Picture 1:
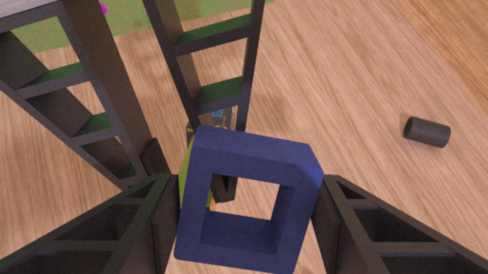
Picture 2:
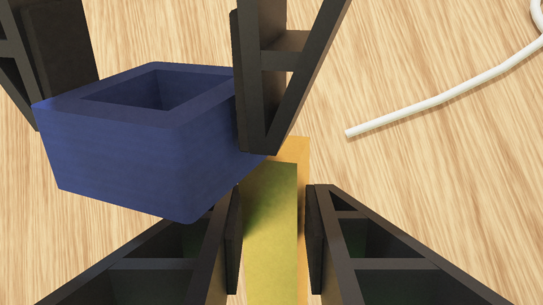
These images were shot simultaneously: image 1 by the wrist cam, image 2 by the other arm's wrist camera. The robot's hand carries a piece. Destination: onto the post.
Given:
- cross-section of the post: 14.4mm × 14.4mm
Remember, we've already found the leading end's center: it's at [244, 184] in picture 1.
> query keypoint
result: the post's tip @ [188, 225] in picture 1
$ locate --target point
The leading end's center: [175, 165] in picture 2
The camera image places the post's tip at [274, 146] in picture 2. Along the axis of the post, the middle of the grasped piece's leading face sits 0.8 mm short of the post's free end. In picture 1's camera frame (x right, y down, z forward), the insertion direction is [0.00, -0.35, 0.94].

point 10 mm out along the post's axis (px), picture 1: [183, 244]
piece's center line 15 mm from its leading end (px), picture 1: [245, 210]
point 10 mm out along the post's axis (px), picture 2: [273, 107]
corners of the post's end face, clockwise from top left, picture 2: [255, 132], [309, 136], [297, 163], [236, 156]
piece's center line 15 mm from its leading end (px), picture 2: [163, 100]
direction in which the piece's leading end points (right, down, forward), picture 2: [0.06, 0.89, 0.44]
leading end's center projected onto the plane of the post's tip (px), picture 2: [175, 168]
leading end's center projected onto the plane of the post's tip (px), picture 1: [244, 183]
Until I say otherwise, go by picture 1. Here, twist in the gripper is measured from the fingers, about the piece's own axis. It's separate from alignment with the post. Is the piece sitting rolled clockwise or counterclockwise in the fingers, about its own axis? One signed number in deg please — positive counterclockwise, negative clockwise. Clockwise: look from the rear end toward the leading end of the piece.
-11
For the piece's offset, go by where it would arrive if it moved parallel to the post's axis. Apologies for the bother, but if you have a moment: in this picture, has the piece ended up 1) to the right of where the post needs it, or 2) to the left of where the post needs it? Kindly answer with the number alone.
1
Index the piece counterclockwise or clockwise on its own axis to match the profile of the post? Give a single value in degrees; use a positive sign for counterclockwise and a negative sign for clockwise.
11
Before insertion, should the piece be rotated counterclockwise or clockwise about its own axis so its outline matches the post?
counterclockwise
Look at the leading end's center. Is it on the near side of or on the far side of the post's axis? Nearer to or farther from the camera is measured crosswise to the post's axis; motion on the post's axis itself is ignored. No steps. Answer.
near side
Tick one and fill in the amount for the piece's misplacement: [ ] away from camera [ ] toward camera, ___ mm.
Toward camera, 18.2 mm
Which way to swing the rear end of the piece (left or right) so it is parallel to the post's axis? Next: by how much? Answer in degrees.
left, 2°
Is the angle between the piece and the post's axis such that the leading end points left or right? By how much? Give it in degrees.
left, 2°
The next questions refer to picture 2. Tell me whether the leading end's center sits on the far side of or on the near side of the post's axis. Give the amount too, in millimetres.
near side, 7.1 mm
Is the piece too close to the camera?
Yes.
